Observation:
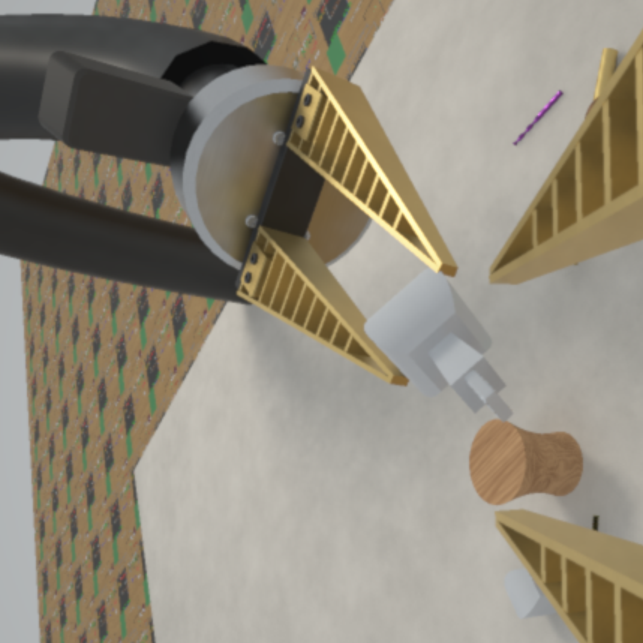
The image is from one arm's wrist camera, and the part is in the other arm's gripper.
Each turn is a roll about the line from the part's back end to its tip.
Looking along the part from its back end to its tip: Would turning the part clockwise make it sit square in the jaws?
Yes
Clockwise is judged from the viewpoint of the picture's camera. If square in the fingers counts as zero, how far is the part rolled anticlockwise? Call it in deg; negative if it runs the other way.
-30.8
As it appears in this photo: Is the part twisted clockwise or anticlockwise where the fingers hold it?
Clockwise
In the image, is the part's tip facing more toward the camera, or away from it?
Toward
